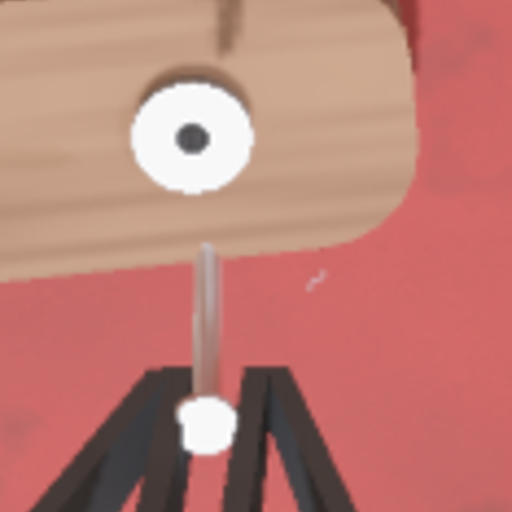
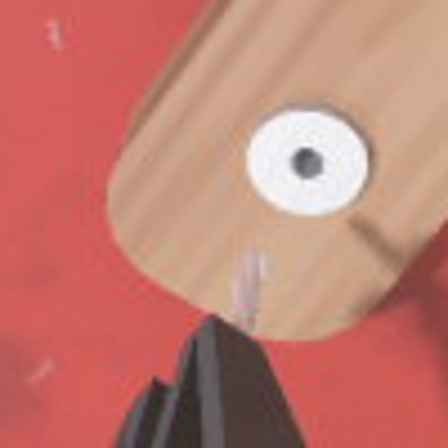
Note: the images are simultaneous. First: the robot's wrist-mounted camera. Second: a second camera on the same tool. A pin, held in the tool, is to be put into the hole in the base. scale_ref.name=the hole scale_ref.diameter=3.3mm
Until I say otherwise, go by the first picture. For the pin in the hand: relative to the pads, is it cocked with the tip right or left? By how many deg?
Left, 5°

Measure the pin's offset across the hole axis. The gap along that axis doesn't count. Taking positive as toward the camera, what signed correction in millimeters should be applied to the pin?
+2.6 mm

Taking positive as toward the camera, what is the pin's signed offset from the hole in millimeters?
-2.6 mm

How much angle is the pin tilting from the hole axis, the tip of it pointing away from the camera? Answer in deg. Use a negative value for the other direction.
0
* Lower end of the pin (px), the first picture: (207,243)
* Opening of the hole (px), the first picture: (192,138)
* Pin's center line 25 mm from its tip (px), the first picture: (205,412)
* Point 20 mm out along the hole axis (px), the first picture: (189,248)
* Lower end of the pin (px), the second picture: (256,246)
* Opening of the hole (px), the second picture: (307,163)
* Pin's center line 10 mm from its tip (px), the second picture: (242,317)
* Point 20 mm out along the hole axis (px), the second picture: (285,293)
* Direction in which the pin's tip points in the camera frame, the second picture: [0.05, -0.48, 0.87]
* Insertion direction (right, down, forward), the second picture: [0.05, -0.48, 0.87]
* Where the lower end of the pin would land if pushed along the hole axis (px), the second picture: (273,156)
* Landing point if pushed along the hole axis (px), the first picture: (208,165)
